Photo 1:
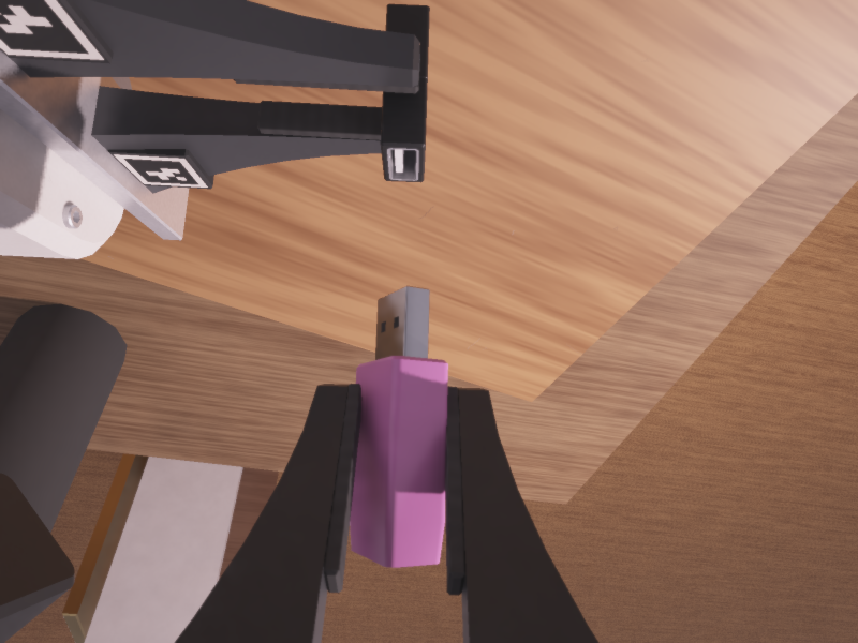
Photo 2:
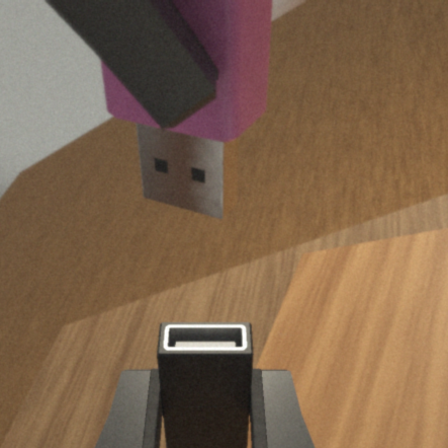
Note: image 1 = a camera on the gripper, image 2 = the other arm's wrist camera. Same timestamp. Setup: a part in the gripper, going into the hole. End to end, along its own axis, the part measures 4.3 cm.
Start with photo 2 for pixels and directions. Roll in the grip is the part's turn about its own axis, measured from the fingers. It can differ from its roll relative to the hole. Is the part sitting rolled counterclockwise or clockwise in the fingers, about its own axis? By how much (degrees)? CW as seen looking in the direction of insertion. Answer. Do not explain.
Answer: Clockwise, 26.6°

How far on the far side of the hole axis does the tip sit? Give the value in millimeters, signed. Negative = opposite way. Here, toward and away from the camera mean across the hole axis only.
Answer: 1

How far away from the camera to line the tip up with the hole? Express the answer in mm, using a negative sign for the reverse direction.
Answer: -1

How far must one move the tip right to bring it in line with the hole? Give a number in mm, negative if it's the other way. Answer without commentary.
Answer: 2

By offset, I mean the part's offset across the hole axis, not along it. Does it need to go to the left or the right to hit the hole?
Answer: right

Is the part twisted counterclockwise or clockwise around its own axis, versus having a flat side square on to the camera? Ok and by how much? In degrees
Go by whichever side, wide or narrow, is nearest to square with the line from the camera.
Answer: Clockwise, 29.6°

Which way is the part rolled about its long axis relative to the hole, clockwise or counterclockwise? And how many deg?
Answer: Clockwise, 26.6°
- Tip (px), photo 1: (402, 294)
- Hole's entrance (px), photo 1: (403, 165)
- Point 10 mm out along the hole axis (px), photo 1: (401, 216)
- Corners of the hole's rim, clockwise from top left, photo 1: (389, 148), (416, 150), (416, 179), (391, 178)
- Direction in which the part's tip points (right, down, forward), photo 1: [0.03, -0.98, 0.19]
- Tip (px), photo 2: (189, 201)
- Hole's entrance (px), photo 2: (205, 337)
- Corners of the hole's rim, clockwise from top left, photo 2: (168, 327), (242, 327), (243, 348), (166, 348)
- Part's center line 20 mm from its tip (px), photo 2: (184, 43)
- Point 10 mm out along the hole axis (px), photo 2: (204, 290)
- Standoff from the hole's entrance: 25 mm
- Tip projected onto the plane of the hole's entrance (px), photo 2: (194, 333)
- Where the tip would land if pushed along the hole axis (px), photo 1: (407, 160)
